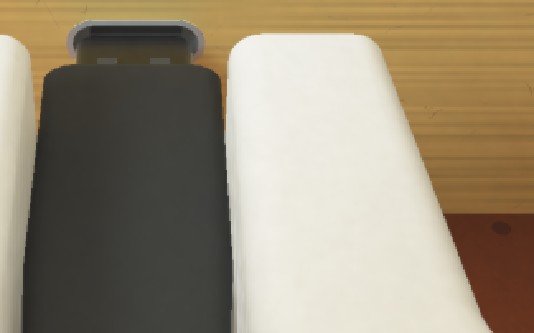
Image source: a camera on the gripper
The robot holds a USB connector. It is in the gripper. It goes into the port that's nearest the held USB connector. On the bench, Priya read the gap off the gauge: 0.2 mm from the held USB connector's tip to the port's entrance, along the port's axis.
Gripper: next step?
It's lined up and straight, so slide it straight in.
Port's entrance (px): (135, 43)
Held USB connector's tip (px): (134, 48)
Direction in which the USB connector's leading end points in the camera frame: [0.00, -0.65, 0.76]
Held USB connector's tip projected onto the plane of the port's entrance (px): (134, 47)
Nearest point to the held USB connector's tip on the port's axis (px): (135, 44)
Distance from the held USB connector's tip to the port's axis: 0.3 mm
